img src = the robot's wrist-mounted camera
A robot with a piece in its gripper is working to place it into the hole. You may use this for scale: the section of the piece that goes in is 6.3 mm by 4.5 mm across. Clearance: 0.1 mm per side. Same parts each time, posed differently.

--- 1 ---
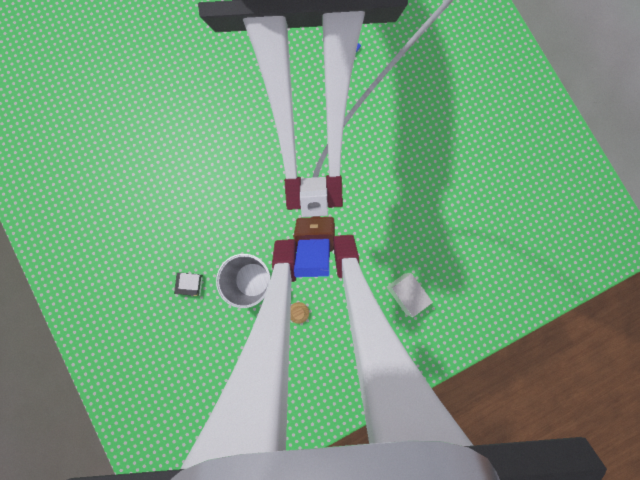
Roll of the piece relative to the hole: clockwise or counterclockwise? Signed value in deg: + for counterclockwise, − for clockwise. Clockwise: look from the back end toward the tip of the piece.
0
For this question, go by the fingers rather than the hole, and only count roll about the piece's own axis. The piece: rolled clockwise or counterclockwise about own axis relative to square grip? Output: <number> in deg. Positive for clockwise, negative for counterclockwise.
0
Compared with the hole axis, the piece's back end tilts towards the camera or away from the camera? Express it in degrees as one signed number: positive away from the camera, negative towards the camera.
1

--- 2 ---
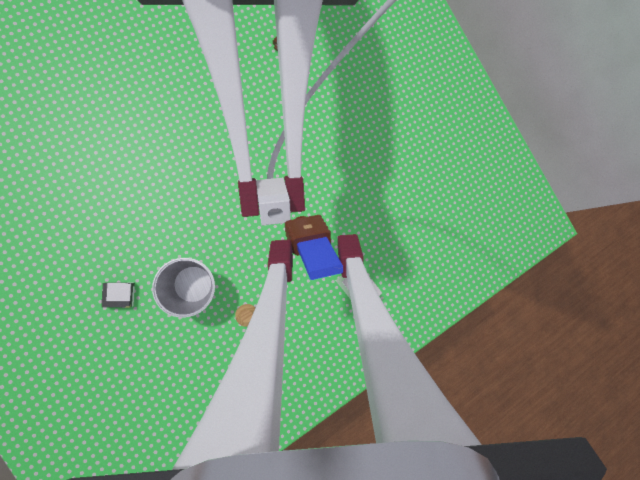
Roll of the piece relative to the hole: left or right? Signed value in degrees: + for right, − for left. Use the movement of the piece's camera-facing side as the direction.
-3
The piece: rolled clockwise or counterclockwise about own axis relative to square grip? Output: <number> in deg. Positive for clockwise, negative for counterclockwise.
0

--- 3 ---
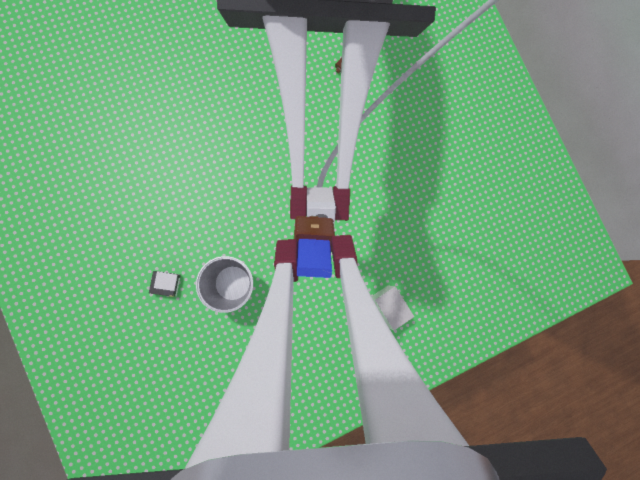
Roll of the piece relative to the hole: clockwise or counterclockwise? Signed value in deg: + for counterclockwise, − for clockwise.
-3
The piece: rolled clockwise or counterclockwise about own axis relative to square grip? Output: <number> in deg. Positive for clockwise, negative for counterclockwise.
9
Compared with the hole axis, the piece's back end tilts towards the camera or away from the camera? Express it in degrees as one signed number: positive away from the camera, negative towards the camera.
1

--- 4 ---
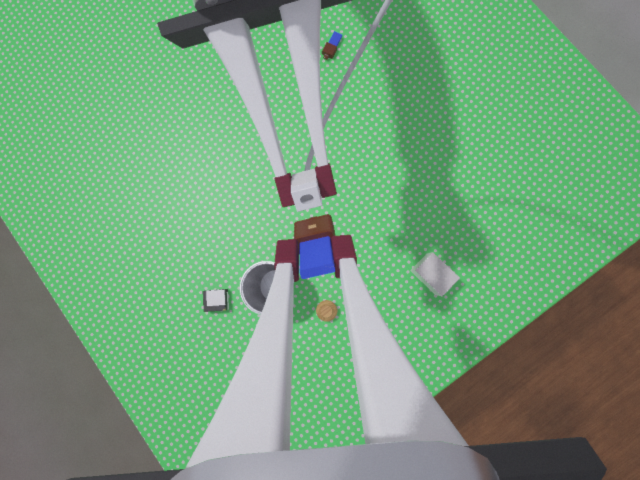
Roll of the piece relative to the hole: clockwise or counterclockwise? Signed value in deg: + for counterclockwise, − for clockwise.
-1
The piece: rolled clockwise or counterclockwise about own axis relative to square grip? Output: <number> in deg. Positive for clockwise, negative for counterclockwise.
-10
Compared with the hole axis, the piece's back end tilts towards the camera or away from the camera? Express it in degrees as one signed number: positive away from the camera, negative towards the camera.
0

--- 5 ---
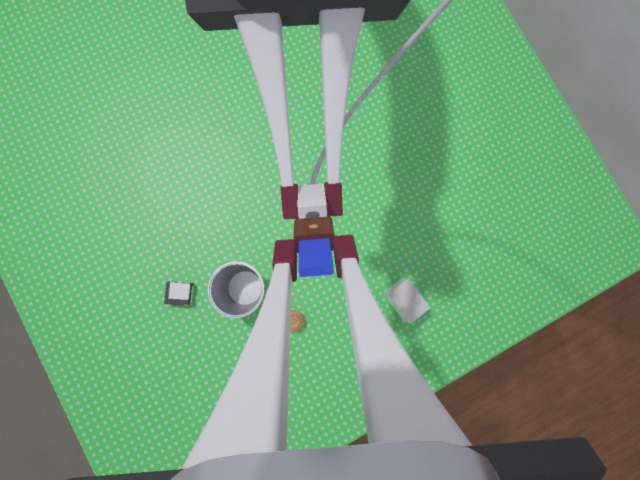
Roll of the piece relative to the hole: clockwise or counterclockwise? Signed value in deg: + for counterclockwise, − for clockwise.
0
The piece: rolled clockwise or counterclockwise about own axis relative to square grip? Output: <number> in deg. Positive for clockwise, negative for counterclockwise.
0
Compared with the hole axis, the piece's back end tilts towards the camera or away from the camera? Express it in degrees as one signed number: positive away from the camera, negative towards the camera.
0

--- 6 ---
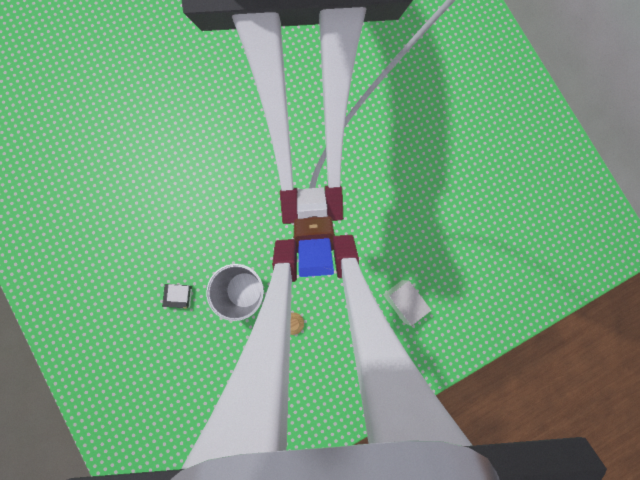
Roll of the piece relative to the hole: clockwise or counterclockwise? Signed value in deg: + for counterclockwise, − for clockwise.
0
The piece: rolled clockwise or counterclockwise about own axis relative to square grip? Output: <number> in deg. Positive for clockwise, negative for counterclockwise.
0
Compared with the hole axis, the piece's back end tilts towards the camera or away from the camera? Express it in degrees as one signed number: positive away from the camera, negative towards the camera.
0

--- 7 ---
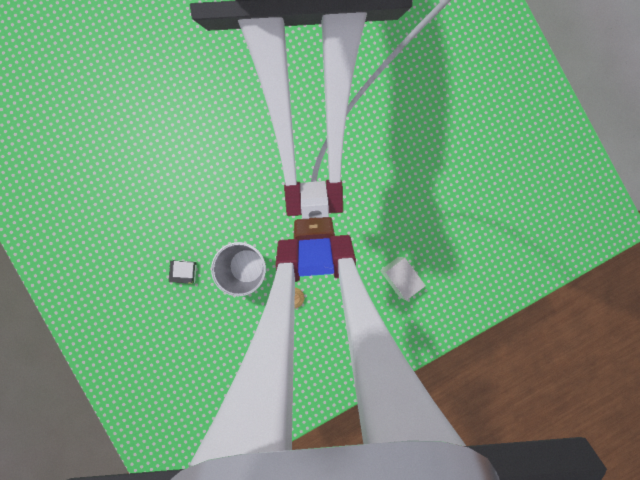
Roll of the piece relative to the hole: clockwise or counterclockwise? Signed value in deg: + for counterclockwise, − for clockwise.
0
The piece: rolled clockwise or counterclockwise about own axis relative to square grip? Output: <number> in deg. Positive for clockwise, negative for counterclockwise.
0
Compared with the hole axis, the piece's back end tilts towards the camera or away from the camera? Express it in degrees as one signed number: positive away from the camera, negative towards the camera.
-6

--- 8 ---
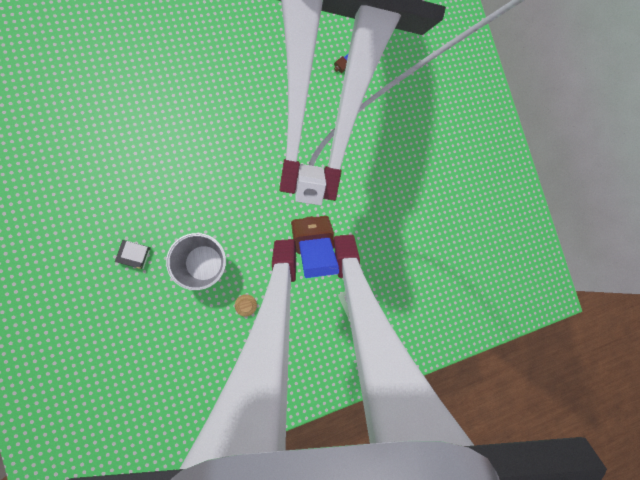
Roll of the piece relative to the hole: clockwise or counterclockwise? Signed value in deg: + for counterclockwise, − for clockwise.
14
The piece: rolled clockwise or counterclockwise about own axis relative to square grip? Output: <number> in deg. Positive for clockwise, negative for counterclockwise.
0
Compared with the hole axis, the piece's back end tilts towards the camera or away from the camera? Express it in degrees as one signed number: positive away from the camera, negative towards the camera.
1
